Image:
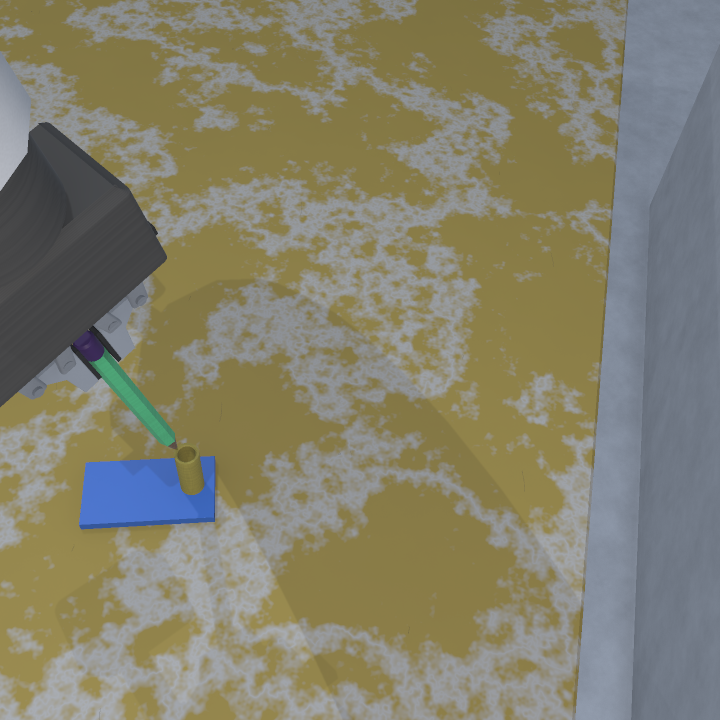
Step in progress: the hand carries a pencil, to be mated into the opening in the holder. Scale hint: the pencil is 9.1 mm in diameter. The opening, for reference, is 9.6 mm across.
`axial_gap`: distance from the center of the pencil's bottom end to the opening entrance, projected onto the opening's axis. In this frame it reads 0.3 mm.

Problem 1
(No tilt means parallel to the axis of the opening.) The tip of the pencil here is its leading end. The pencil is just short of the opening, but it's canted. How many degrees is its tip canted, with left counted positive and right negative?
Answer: -12.2°
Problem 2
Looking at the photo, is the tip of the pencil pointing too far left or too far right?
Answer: It's pointing too far right.
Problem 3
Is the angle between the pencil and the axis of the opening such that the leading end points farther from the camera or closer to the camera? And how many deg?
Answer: 8.0° farther
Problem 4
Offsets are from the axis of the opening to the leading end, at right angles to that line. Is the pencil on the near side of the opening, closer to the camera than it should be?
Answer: No
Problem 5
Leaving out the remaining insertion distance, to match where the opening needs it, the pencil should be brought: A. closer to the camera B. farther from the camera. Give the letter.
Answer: A
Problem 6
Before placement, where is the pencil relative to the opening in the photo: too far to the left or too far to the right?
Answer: It's too far to the left.
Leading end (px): (177, 449)
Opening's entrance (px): (186, 453)
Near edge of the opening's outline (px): (188, 461)
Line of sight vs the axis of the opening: 31.7°
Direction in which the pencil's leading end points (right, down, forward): [0.11, 0.44, 0.89]
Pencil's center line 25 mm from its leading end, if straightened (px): (171, 423)
